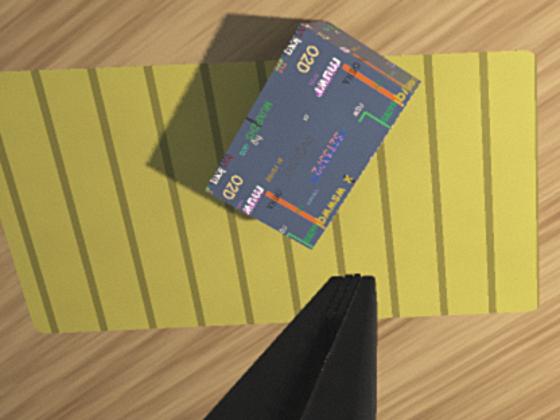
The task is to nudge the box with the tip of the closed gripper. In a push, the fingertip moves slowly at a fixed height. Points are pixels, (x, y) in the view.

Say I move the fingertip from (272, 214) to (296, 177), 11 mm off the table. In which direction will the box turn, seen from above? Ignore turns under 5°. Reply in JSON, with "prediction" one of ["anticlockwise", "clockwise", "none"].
{"prediction": "none"}
